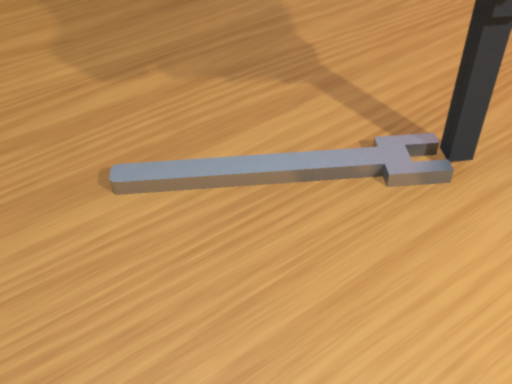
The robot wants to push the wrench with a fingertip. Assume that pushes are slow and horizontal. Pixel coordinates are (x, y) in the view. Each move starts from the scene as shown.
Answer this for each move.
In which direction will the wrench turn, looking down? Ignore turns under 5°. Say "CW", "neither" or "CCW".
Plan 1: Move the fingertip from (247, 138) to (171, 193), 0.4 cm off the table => CCW
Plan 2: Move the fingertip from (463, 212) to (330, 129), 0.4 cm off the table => CCW
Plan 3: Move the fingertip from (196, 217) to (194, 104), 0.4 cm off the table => CW
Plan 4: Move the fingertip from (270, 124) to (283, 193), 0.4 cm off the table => CCW
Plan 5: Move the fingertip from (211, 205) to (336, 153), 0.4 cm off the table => neither
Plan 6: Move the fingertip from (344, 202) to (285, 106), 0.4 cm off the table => CCW
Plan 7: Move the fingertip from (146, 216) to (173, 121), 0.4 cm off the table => CW
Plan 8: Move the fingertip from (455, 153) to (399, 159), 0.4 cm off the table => neither
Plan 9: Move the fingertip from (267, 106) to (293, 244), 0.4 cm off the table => CCW
